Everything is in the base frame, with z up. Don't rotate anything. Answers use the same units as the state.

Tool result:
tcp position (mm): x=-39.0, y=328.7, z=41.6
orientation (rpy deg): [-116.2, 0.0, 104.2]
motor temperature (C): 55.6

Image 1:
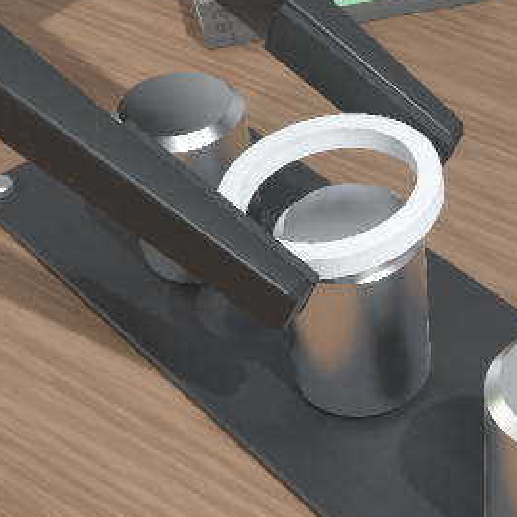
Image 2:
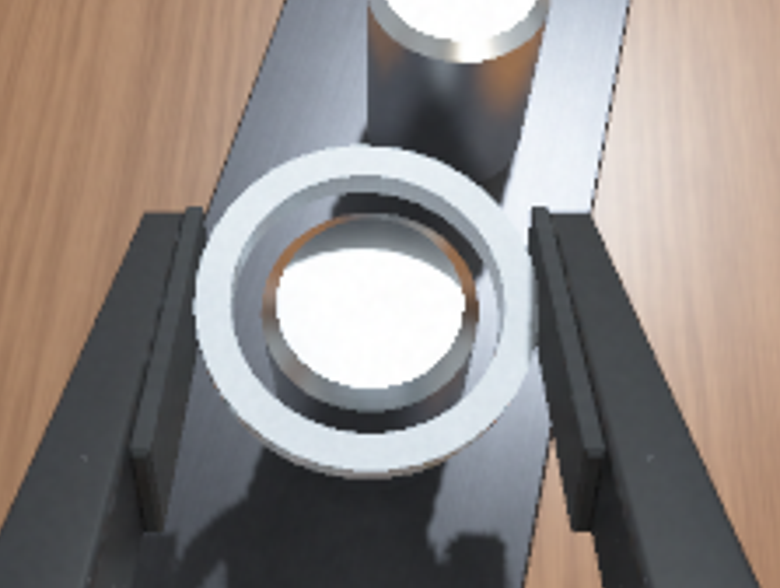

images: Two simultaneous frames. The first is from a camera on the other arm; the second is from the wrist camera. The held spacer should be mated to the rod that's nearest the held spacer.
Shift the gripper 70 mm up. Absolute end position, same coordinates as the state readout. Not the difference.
x=-39.0, y=328.7, z=111.6
